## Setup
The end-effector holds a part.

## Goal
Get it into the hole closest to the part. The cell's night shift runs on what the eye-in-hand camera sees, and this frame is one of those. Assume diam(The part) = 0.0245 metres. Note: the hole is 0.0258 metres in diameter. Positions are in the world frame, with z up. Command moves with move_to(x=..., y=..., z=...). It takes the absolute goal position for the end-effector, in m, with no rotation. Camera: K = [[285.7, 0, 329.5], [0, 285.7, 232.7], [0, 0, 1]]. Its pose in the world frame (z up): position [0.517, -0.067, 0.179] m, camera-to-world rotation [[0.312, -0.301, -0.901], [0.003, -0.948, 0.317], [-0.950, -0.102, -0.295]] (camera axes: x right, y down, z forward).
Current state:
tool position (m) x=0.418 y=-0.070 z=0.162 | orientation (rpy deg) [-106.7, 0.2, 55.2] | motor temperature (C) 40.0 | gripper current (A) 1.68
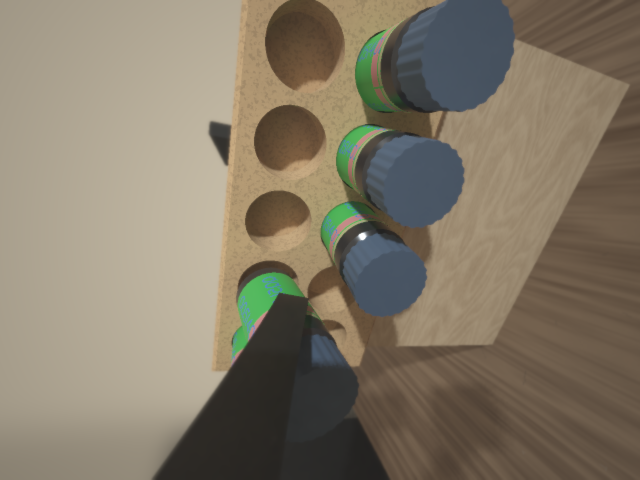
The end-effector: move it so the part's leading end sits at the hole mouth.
move_to(x=0.415, y=-0.067, z=0.161)
